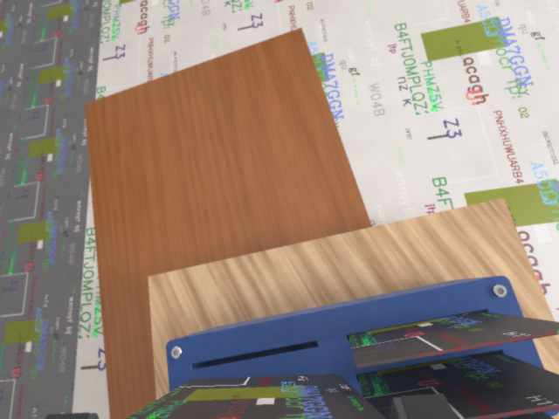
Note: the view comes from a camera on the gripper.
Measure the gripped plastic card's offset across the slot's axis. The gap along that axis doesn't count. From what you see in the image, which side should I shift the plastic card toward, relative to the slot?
The left

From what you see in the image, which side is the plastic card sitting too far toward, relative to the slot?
The right

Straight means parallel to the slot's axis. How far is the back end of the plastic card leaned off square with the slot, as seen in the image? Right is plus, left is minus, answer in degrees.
9°

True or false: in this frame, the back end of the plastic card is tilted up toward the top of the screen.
True

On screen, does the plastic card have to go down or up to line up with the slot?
Up

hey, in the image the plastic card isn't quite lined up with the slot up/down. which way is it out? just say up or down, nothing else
down

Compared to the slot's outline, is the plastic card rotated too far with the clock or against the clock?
with
